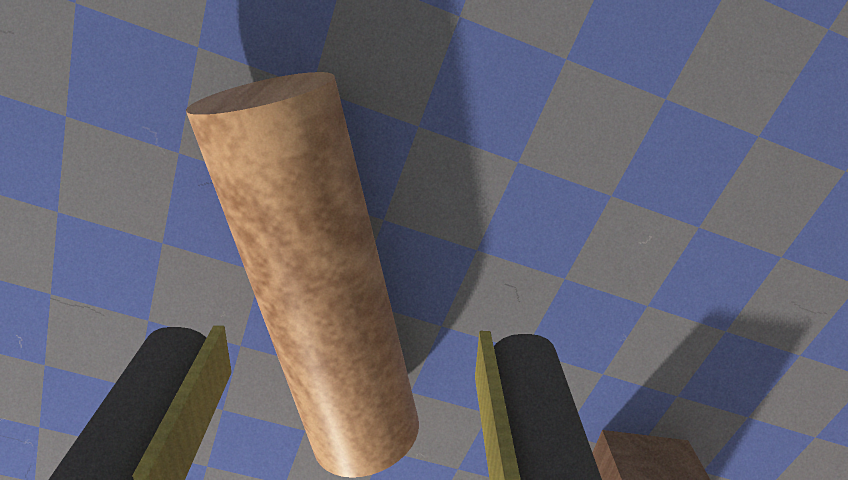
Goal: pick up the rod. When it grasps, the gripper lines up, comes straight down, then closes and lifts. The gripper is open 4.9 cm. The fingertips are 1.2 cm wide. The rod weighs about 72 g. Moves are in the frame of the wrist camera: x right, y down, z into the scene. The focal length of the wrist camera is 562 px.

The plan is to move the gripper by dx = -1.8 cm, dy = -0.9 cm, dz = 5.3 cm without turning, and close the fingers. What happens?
It's held firmly, and lifts cleanly.
